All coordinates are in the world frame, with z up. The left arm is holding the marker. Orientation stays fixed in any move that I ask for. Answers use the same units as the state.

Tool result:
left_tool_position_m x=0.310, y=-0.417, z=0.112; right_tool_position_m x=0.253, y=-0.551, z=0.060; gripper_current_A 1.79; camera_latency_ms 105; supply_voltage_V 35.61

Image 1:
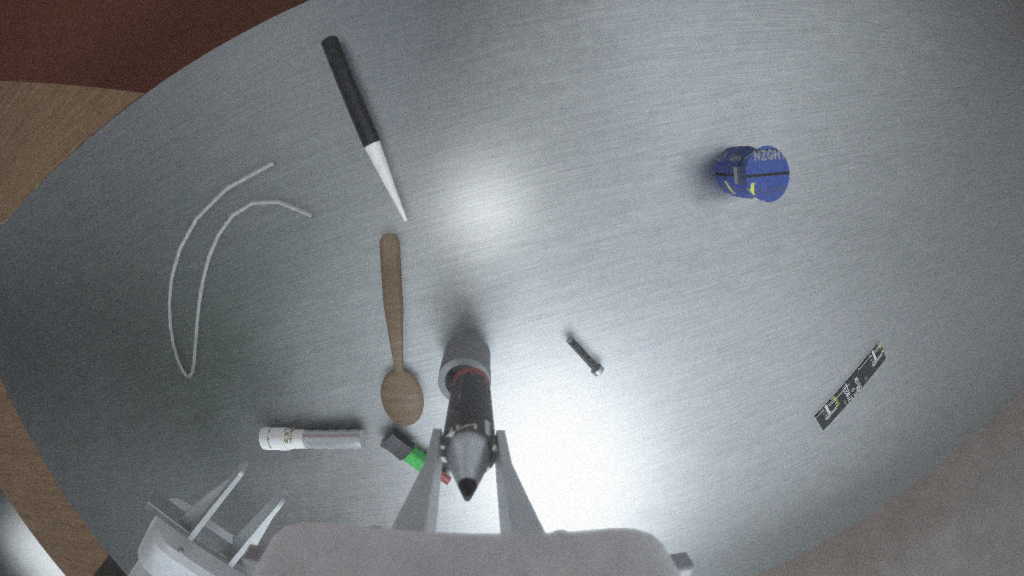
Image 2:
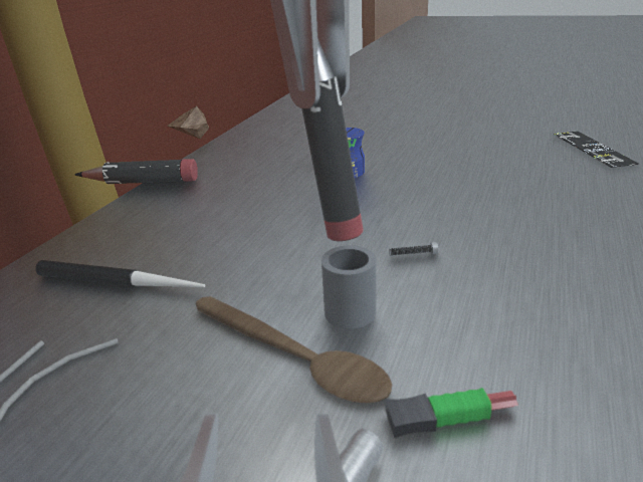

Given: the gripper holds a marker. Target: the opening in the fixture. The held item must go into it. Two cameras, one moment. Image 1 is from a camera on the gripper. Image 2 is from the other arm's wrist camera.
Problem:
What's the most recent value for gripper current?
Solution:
1.79 A
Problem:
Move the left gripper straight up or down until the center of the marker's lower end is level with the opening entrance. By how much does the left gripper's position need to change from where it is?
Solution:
x=0.000, y=0.000, z=-0.011
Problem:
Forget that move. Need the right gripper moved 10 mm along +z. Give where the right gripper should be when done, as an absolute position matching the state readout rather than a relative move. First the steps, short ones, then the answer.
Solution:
Now at x=0.253, y=-0.551, z=0.060
Move by x=0.000, y=0.000, z=0.010
x: 0.253 + 0.000 = 0.253
y: -0.551 + 0.000 = -0.551
z: 0.060 + 0.010 = 0.070
Final answer: x=0.253, y=-0.551, z=0.070
